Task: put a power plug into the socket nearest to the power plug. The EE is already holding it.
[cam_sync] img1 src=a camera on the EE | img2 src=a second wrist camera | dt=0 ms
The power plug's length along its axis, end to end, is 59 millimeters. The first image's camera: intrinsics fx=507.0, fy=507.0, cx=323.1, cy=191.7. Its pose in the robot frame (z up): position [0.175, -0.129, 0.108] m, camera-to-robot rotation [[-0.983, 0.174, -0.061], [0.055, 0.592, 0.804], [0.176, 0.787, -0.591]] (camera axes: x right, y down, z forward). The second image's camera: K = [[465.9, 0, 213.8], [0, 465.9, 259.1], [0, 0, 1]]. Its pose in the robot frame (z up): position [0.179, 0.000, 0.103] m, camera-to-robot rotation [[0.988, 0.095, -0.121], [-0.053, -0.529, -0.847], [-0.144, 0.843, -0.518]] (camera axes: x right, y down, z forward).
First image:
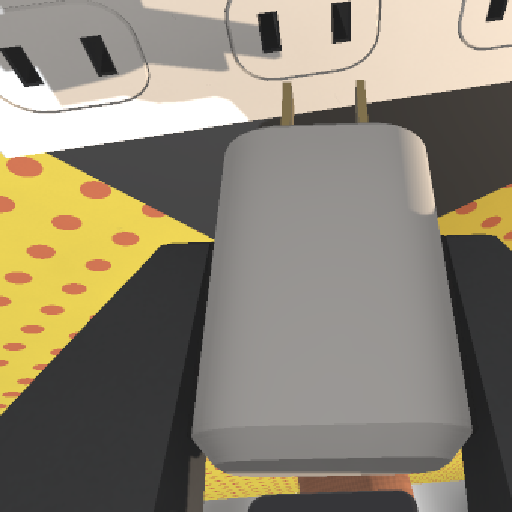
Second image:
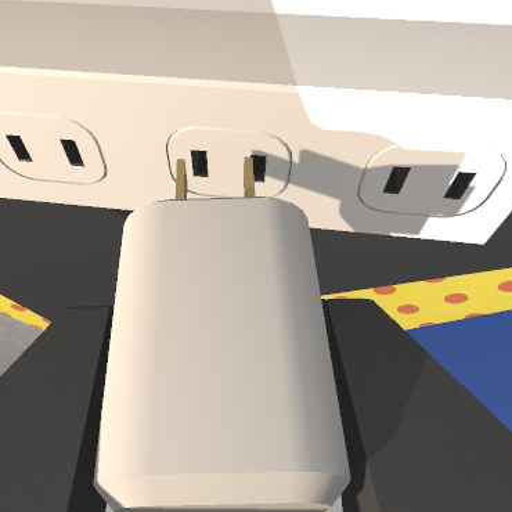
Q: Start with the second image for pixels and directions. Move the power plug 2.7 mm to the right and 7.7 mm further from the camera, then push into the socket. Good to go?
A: Not yet. Tilt the power plug's rear end 9° to the left and 4° further from the camera, pivoting on its tip. Then make that move, and push it straight in.
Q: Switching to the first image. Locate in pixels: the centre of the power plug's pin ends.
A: [324, 92]
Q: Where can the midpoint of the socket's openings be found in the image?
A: [305, 27]
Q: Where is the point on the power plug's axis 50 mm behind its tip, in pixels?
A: [330, 382]
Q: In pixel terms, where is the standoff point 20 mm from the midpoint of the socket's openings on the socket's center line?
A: [326, 106]
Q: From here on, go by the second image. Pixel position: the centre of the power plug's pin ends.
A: [214, 168]
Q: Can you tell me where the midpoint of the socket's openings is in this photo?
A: [228, 166]
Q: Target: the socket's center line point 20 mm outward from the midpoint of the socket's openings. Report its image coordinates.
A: [215, 242]
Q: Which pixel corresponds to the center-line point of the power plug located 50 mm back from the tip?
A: [221, 435]
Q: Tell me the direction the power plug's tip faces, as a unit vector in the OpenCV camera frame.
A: [-0.02, -0.83, 0.56]
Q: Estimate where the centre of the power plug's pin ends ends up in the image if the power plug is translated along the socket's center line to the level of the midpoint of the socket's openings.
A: [220, 138]
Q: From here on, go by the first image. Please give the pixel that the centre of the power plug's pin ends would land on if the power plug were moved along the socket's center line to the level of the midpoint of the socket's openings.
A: [316, 63]
